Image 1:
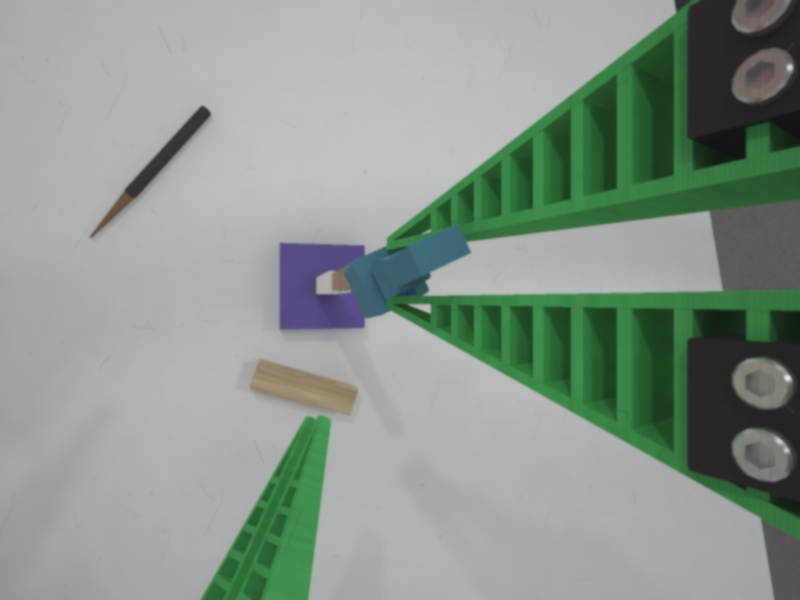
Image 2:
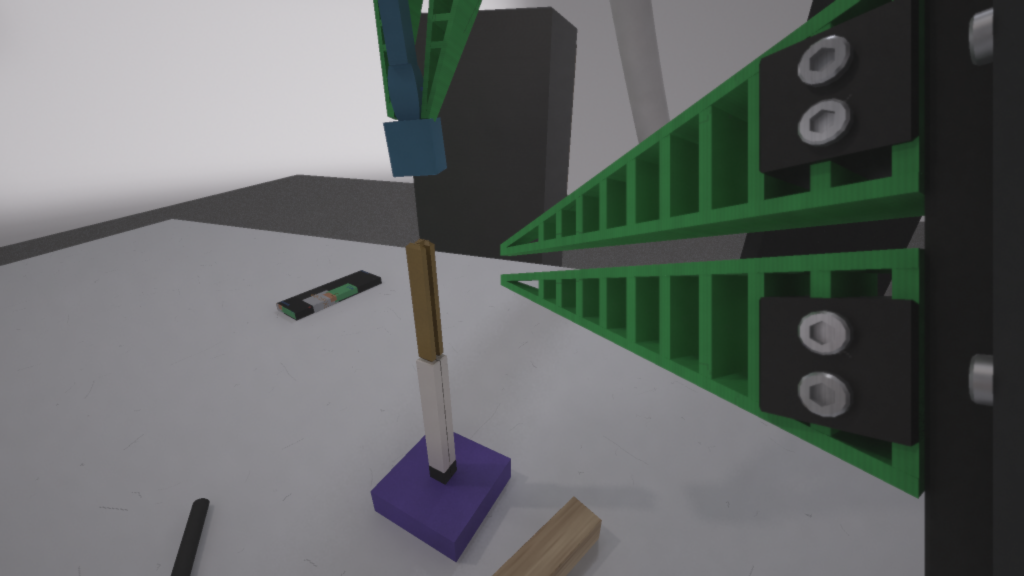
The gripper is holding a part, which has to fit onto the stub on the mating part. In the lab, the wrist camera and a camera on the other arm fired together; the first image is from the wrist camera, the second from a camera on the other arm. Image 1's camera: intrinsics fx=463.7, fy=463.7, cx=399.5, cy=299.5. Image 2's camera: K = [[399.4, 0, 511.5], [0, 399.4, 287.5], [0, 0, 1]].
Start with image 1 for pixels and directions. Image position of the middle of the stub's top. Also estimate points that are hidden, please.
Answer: x=361, y=275

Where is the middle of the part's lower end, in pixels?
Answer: x=377, y=284

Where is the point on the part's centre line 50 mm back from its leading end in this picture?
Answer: x=422, y=259

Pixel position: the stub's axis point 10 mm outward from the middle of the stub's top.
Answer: x=365, y=274

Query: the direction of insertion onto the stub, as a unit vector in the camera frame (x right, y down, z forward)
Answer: [-0.26, 0.00, 0.97]

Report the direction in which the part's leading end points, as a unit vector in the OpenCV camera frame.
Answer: [-0.26, 0.09, 0.96]

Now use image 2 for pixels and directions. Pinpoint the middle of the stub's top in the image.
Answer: x=419, y=241

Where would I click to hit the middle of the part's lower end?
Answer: x=421, y=172

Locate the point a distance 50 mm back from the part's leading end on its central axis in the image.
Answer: x=397, y=27

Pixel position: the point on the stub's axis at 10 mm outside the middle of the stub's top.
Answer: x=417, y=219

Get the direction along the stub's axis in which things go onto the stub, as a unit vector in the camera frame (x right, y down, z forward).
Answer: [-0.01, 0.89, 0.45]

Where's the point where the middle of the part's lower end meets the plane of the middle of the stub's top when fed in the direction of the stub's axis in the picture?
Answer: x=427, y=243

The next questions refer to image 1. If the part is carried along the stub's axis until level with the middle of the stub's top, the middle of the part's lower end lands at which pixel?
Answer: x=361, y=286

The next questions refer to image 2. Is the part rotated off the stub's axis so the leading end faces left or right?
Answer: right

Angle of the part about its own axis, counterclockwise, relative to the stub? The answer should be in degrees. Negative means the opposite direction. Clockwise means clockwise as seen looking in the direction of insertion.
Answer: +24.9

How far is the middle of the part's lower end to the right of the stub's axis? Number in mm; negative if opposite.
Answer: +3

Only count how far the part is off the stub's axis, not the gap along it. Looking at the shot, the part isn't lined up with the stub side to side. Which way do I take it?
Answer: Left

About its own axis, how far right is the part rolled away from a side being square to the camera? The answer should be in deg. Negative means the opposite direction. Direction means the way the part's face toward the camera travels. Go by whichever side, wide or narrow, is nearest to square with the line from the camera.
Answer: -17.2

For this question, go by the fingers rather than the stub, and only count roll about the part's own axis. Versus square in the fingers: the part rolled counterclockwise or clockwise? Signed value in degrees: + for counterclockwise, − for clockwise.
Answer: +24.9

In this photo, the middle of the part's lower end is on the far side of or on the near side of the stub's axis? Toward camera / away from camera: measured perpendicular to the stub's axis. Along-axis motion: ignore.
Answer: near side

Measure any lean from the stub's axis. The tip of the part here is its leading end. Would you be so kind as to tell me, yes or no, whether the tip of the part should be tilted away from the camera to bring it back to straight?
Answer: Yes
